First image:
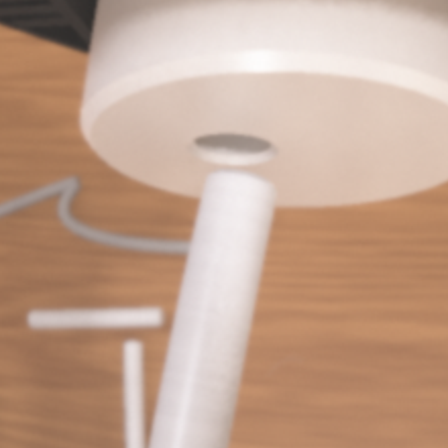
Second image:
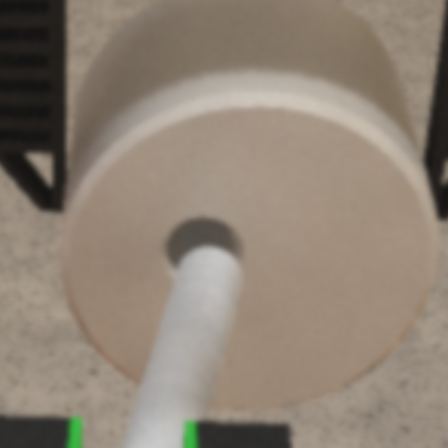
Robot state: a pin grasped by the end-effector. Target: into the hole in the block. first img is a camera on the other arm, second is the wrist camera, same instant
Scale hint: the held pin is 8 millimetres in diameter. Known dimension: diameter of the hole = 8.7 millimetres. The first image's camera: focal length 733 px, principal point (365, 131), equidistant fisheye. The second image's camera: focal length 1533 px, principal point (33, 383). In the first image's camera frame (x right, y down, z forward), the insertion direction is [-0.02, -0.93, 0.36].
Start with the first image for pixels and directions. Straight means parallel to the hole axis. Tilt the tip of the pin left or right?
Left

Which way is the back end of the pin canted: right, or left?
It's canted left.

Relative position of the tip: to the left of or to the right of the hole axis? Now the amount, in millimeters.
1.3 mm right
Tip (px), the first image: (242, 179)
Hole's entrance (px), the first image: (232, 150)
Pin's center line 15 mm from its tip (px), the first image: (214, 312)
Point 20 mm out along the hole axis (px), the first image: (226, 330)
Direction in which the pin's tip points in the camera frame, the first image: [0.16, -0.91, 0.38]
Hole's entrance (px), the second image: (201, 252)
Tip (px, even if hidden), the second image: (211, 273)
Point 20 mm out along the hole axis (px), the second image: (204, 350)
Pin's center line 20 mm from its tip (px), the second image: (184, 367)
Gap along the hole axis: 3.3 mm
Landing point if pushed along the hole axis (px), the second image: (210, 258)
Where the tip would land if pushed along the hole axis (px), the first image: (244, 152)
